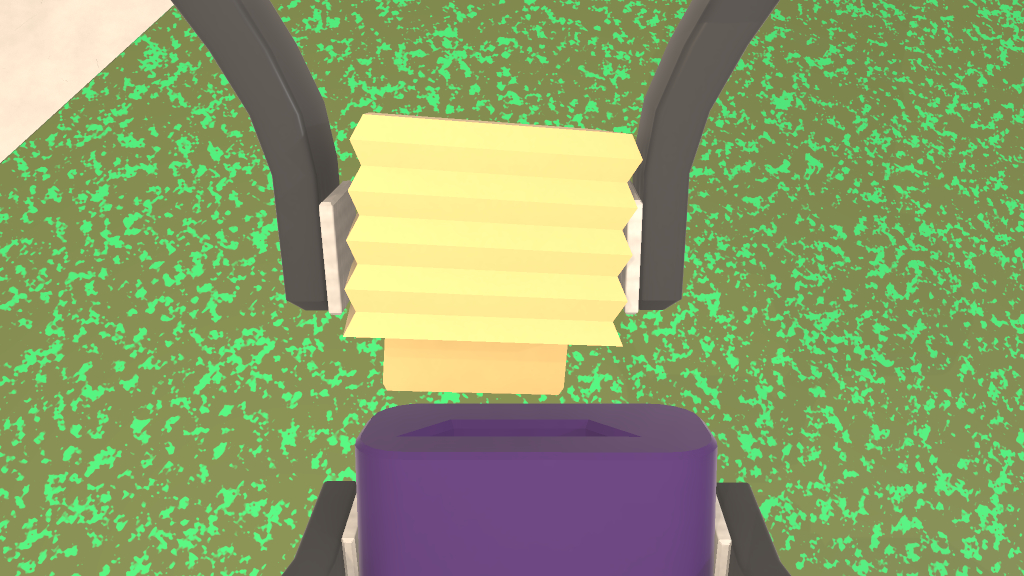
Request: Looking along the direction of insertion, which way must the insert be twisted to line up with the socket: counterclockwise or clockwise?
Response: clockwise
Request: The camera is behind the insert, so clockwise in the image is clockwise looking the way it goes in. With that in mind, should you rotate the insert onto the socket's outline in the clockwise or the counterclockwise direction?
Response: Rotate it in the clockwise direction.
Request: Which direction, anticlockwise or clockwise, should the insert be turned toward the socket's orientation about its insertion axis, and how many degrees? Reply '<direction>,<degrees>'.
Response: clockwise,9
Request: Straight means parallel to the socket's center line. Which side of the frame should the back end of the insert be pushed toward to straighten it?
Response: Left
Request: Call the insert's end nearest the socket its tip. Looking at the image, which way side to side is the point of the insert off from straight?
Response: Left
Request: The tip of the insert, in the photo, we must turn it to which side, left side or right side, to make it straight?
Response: right
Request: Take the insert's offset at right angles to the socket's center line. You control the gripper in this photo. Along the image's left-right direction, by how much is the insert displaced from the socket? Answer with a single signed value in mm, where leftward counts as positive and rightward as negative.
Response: +6 mm
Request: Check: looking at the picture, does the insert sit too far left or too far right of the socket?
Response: Too far left
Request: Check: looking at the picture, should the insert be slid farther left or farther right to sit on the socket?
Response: Farther right
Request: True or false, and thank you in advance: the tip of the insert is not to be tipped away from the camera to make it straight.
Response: True
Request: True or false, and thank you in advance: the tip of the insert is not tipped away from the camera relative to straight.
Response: False
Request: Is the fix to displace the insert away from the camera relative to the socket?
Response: No
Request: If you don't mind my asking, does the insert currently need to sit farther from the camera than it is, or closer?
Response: closer
